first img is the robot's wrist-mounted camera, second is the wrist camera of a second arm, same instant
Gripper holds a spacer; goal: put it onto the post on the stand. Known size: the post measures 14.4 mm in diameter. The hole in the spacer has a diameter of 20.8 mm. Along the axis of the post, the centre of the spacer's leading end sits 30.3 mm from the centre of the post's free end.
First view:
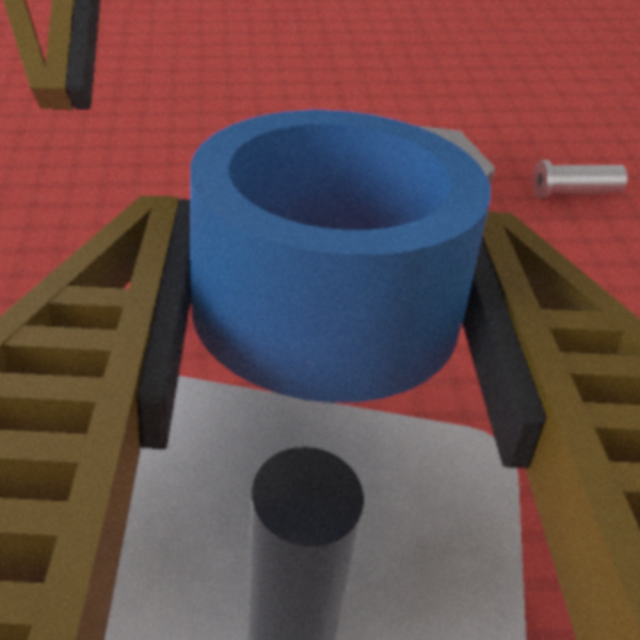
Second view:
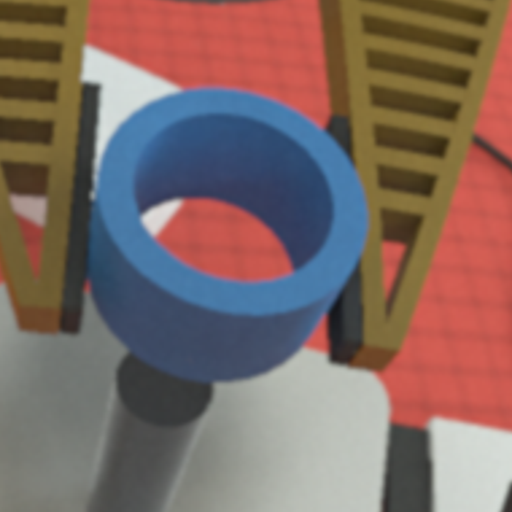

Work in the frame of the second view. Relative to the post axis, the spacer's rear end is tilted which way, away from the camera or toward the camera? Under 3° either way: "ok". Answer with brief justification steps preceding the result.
Bottom at [206, 273]
10 mm back along its center line: [223, 227]
If it were straight, that would be at [223, 217]
The difference has a component of 9.0 px toward the camera
At about 6.78 px/mm, that's 9.0 / 6.78 = 1.3 mm
Its rear end leans asin(1.3 / 10) = 7° that way, so its bottom points away from the camera
Answer: Toward
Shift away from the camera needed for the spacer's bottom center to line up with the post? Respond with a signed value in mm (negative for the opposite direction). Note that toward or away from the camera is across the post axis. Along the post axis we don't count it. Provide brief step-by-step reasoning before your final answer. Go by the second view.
The second view: bottom at [206, 273], post at [164, 383]
The first view: bottom at [323, 310], post at [307, 494]
Let g be the gap along the axis, d the offset away from the second view's camera, and s the offset to the right in the second view
s ≈ 1.0 mm
In the second view it looks 13.7 mm out along the axis: 0.54 g + 0.84 d - 0.01 s = 13.7
In the first view it looks 18.7 mm out along the axis: 0.53 g - 0.84 d + 0.1 s = 18.7
Solving: g = 30.2 mm, d = -3.1 mm
Answer: 3.1
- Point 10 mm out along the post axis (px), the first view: [313, 448]
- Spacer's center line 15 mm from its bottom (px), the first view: [336, 186]
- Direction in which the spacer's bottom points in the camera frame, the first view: [-0.03, 0.83, 0.56]
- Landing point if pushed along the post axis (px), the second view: [165, 402]
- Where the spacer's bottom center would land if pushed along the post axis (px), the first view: [305, 472]
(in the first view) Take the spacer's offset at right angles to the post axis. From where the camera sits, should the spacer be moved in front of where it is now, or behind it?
in front
